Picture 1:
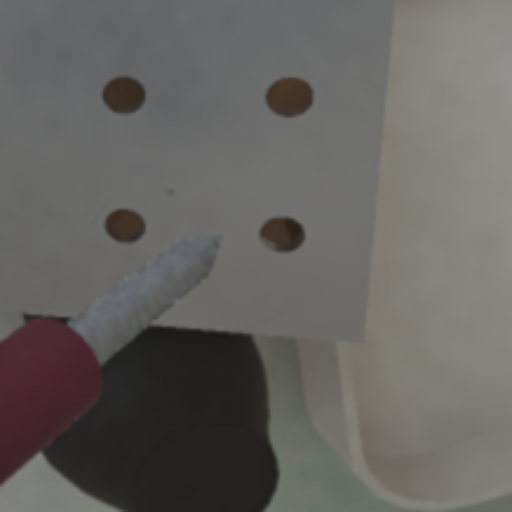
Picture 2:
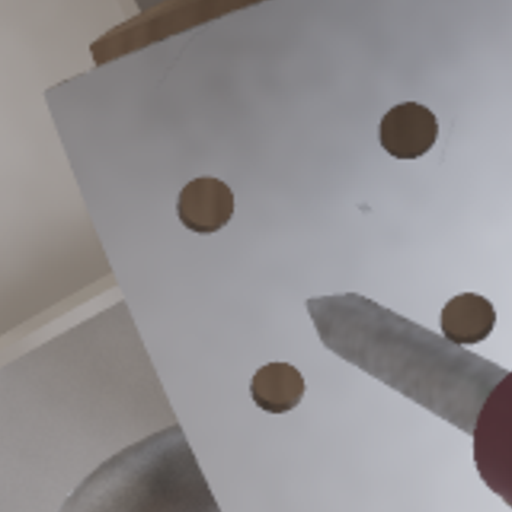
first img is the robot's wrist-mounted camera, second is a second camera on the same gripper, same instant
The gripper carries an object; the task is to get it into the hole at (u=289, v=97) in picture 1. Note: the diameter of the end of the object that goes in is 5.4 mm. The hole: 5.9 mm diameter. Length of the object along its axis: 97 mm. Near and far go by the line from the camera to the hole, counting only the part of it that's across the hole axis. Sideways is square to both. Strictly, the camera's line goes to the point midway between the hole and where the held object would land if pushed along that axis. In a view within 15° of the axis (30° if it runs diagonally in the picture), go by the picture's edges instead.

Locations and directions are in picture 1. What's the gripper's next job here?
Tilt the object's rear end 25° to the right and 11° further from the camera, pivoting on its leading end. Move the object 11.3 mm to the right and 10.9 mm nearer to the camera. Then push it straight in.

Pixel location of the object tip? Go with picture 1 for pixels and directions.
(219, 236)

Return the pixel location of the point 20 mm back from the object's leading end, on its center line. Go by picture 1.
(143, 297)

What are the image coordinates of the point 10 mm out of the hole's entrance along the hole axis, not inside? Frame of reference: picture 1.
(298, 127)

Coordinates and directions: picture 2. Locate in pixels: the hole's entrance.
(277, 387)

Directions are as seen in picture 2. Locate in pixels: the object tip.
(309, 302)

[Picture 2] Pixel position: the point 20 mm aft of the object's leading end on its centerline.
(412, 360)

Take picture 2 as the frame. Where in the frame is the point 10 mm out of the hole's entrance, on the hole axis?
(271, 428)

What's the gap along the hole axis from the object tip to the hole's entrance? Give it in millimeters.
16.3 mm

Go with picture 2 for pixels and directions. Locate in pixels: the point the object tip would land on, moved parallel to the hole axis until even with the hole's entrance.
(317, 247)

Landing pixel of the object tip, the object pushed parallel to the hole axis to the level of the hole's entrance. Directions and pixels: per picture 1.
(213, 179)
